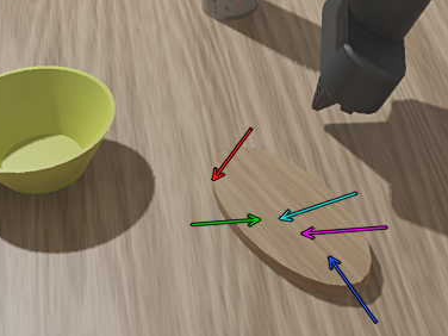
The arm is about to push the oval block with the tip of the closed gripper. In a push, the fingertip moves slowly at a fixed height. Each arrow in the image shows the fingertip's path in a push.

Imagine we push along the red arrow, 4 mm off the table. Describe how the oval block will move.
It slides, and turns counterclockwise by about 20° (seen from above).

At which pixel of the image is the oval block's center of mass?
[287, 217]

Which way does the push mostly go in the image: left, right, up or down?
down

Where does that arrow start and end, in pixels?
From [251, 129] to [213, 179]
